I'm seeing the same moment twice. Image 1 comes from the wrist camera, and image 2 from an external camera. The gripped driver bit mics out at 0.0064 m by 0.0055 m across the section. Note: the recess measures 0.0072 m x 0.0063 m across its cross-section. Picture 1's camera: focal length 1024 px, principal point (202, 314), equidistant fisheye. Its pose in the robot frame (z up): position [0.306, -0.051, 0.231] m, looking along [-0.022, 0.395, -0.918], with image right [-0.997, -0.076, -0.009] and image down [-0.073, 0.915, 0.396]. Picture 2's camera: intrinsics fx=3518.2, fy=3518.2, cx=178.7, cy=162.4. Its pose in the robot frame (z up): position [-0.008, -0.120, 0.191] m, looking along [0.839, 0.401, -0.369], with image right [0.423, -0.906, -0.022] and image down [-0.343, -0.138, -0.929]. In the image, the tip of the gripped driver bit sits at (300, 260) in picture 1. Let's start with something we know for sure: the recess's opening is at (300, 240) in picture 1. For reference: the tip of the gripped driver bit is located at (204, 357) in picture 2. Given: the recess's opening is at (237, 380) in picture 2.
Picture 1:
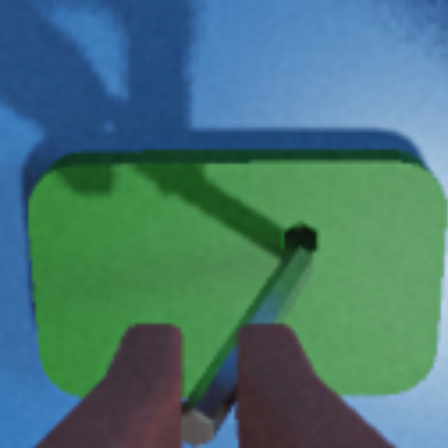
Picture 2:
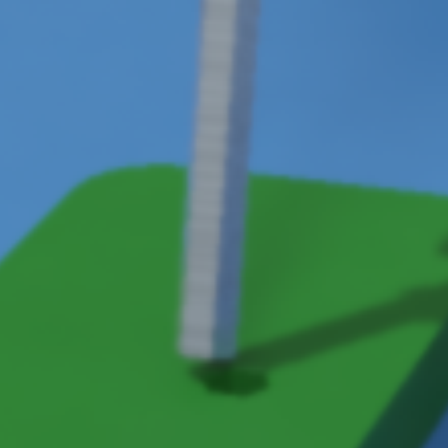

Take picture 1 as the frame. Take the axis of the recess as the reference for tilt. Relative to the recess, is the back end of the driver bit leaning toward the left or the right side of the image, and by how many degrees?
Toward the left side, 16.7 degrees
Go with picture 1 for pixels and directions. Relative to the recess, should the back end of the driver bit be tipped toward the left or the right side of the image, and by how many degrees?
Toward the right side, 16.7 degrees
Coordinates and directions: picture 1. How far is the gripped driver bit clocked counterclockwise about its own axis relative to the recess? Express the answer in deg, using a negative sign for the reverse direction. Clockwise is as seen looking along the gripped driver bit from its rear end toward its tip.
-1.0
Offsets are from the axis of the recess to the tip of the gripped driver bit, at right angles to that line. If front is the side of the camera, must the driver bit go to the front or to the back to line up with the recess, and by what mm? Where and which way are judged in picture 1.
To the front, 3 mm.
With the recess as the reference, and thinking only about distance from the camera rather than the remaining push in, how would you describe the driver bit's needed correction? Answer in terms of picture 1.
Closer to the camera
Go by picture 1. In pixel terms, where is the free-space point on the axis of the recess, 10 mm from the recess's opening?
(304, 258)
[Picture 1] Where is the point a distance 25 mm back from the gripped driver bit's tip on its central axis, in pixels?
(269, 309)
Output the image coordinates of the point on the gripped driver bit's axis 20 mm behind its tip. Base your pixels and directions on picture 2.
(218, 160)
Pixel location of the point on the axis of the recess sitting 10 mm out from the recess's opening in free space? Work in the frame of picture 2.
(236, 289)
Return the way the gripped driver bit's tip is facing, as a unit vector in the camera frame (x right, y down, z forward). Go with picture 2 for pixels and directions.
[-0.07, 0.99, 0.09]
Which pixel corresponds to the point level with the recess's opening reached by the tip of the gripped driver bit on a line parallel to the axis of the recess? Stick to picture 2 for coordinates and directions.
(205, 375)
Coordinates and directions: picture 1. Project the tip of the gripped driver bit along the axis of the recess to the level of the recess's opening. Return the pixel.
(299, 257)
